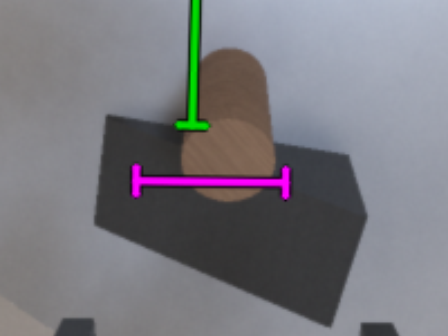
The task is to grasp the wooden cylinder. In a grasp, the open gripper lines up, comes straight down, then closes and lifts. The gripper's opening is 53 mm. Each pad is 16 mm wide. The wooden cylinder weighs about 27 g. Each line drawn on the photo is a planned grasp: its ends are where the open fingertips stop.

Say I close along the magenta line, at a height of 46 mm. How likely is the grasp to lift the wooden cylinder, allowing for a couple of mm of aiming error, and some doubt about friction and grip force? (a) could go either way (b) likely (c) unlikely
c
